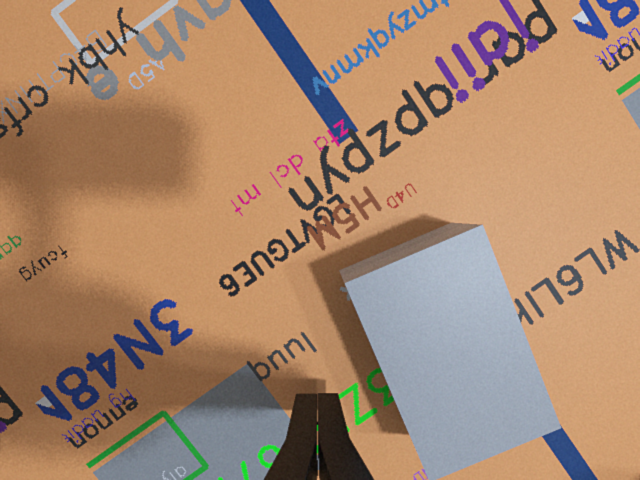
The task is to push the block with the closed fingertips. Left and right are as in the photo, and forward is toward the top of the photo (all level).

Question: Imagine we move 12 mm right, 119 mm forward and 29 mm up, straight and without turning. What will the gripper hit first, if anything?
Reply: The block
